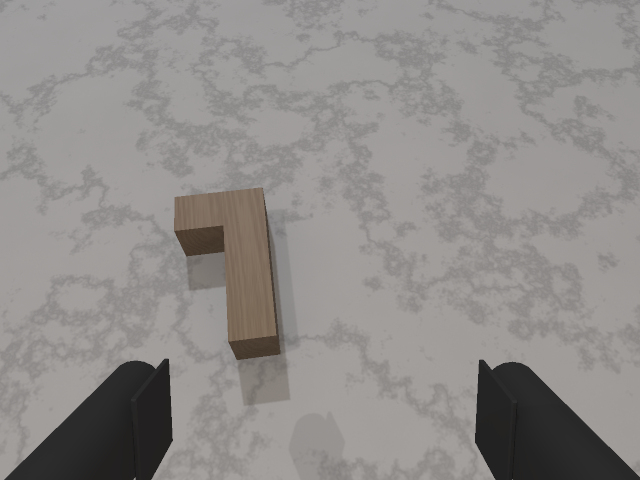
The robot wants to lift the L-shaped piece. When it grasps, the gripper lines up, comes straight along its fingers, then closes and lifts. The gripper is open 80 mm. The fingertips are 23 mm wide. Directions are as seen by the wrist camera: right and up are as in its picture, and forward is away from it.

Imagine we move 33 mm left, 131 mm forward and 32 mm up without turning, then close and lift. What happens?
It's held firmly, and lifts cleanly.

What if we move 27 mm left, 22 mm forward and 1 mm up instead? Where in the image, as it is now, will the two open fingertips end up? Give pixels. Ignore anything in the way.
[105, 374] and [365, 375]

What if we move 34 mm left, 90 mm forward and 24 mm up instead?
[154, 281] and [334, 281]

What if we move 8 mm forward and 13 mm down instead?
[180, 436] and [467, 437]
